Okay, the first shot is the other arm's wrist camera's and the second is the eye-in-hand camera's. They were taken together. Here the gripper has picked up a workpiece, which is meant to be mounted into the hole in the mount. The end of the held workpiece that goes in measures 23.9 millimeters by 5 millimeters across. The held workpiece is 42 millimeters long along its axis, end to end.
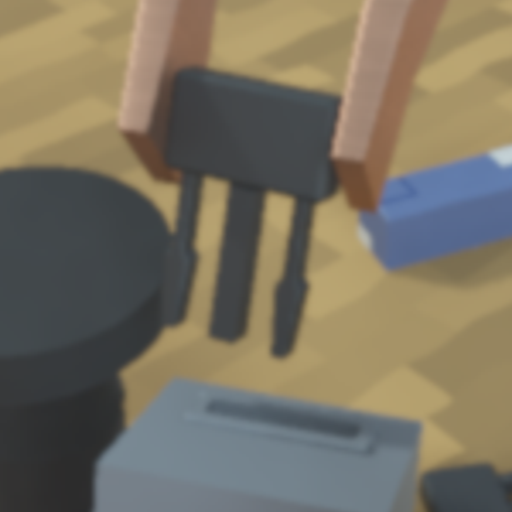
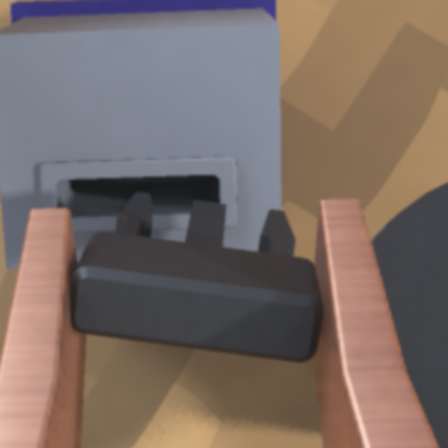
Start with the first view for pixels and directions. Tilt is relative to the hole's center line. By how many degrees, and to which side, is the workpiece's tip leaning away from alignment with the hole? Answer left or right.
3.6 degrees, left

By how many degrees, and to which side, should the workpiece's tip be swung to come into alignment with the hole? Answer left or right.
3.6 degrees, right

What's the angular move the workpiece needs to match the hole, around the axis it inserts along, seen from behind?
8.7 degrees counterclockwise

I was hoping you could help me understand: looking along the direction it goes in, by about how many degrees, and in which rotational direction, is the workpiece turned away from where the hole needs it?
8.7° clockwise

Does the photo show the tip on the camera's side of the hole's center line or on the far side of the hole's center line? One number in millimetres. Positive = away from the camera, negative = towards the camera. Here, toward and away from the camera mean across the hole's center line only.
3

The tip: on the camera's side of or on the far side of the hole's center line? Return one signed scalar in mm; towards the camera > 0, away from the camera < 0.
-3

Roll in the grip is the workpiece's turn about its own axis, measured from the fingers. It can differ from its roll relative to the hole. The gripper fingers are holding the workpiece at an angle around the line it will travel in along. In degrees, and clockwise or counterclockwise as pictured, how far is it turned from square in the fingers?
8.6 degrees, clockwise

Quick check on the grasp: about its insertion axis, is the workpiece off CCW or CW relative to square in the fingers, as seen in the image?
CW

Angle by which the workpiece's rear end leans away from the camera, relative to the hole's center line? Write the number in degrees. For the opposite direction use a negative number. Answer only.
1.3
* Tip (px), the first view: (226, 338)
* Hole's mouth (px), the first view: (282, 418)
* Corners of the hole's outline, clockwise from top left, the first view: (212, 398), (363, 425), (355, 440), (201, 411)
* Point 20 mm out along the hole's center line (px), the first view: (292, 299)
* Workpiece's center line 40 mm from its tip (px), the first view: (261, 92)
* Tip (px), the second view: (207, 218)
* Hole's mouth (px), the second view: (138, 196)
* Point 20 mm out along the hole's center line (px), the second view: (132, 227)
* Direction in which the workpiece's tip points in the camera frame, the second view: [0.08, -0.30, 0.95]
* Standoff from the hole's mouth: 11 mm
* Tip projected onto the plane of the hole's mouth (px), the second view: (206, 201)
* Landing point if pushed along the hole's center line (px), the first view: (222, 404)

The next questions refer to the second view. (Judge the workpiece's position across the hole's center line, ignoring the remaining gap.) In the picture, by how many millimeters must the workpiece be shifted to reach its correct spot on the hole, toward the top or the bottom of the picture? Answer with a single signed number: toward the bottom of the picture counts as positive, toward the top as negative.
-1 mm

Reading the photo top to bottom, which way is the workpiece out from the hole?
Toward the bottom

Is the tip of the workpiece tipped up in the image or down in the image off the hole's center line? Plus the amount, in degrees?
Up, 2.2 deg

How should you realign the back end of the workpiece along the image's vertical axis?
Tilt it up
